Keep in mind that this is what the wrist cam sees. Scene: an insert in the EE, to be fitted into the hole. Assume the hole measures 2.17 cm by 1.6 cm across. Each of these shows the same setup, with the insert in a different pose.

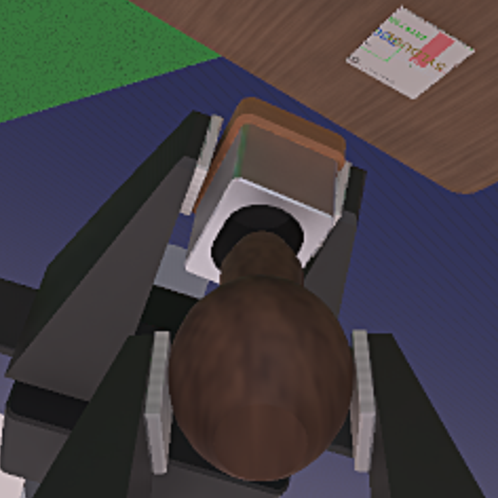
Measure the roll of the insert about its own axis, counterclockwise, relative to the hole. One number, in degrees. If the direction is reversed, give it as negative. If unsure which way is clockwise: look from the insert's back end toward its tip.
25
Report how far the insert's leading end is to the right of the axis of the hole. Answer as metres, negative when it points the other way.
0.0013
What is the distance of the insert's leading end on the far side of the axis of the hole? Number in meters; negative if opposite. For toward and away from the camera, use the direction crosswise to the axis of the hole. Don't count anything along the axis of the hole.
-0.0035
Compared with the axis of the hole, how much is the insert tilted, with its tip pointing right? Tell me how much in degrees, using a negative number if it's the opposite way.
-5

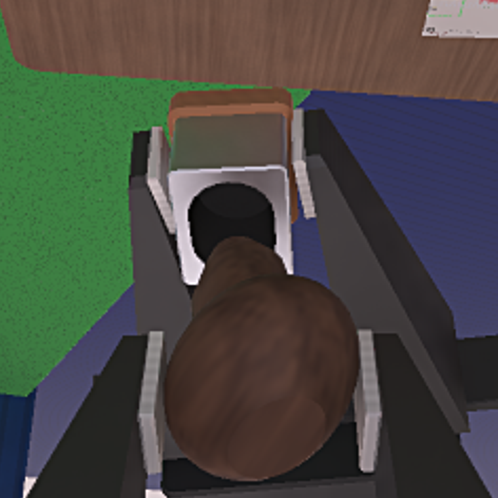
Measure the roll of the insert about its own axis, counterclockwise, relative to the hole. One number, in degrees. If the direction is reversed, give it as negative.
-31
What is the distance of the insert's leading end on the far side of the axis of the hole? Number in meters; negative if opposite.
0.0063
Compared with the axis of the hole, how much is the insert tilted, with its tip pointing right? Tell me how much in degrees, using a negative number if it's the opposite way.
-11
